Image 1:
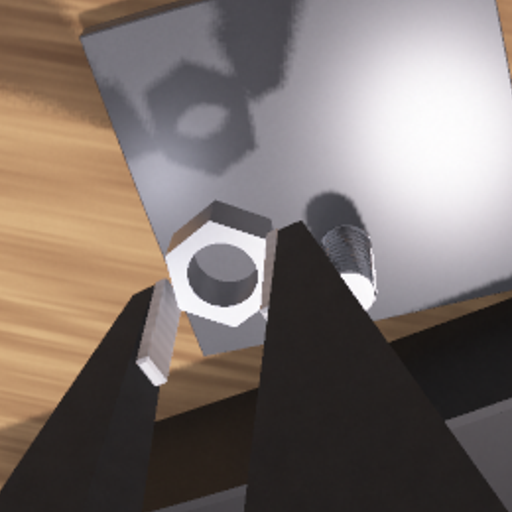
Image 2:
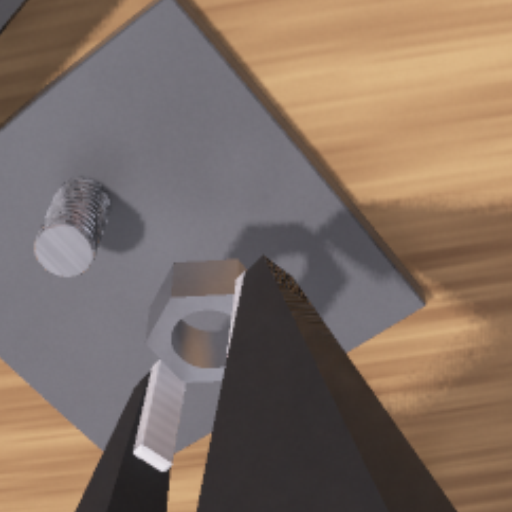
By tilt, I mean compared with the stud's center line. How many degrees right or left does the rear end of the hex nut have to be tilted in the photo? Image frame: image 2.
4° left.

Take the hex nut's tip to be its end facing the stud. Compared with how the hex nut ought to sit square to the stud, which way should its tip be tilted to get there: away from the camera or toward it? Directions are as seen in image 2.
Away from the camera

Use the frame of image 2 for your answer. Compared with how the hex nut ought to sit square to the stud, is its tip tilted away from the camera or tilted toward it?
Toward it

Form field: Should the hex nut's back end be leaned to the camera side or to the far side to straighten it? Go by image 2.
The back end should be leaned 4° to the camera side.

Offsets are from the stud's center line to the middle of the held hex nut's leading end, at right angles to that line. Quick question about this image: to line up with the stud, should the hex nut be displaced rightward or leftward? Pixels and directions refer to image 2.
It should be displaced leftward.

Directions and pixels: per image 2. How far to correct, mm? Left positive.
23.7 mm
